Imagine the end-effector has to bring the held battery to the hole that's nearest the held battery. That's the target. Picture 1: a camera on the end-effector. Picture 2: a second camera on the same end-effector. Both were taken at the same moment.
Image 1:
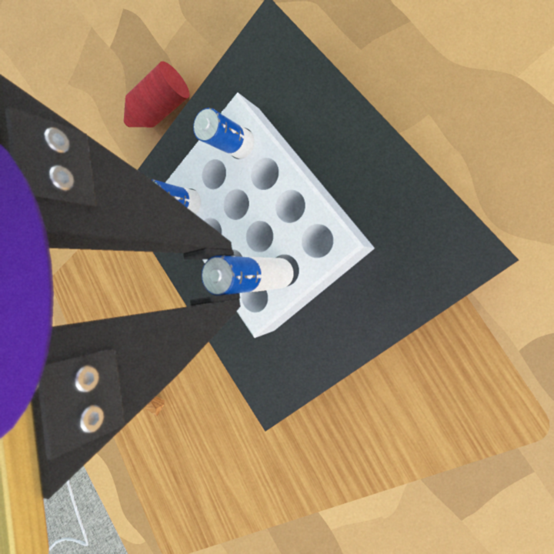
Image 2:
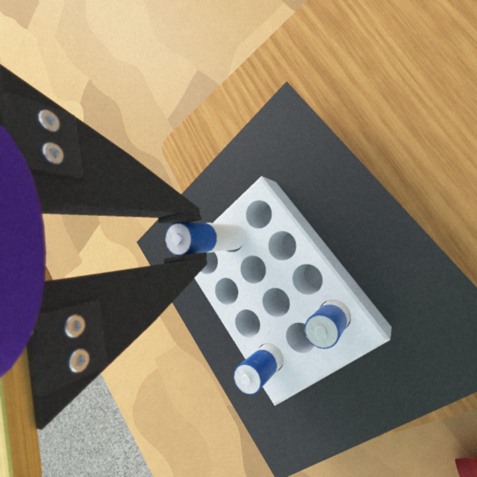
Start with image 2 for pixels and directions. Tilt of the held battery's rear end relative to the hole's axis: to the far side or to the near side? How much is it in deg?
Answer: 0°
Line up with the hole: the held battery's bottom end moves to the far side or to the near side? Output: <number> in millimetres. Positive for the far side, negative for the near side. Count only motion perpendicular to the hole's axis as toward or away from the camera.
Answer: 2.0
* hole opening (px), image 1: [284, 270]
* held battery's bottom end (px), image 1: [279, 273]
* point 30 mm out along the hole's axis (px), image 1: [252, 272]
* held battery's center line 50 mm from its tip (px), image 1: [216, 275]
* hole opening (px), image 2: [231, 238]
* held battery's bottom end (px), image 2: [233, 236]
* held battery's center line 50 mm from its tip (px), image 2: [178, 239]
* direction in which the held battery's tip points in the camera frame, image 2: [0.46, -0.03, 0.89]
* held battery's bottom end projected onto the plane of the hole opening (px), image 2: [234, 236]
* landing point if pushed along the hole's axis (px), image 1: [280, 273]
